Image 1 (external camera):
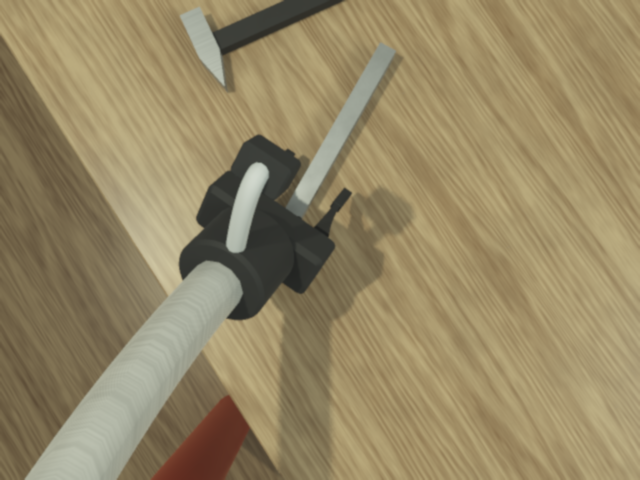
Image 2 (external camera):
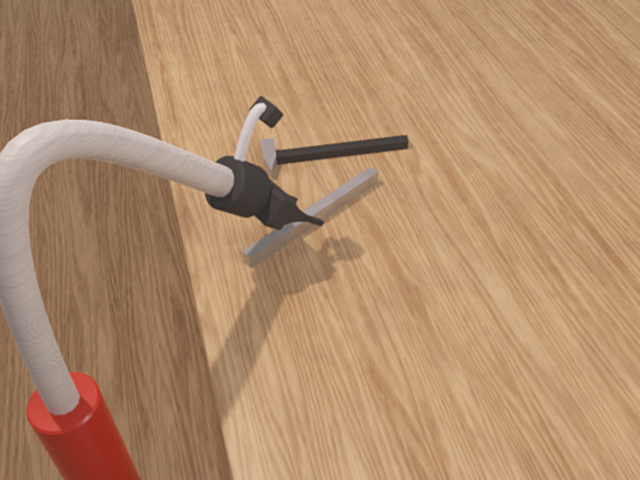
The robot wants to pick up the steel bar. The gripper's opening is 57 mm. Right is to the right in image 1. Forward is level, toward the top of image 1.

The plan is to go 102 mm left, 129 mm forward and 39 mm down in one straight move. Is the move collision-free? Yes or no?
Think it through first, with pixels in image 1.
Path of the gripper's tip: (318, 173) to (221, 58)
Height above the table: 30 mm to -9 mm
After 25 mm, a finger hits the steel bar at (325, 174).
Answer: No
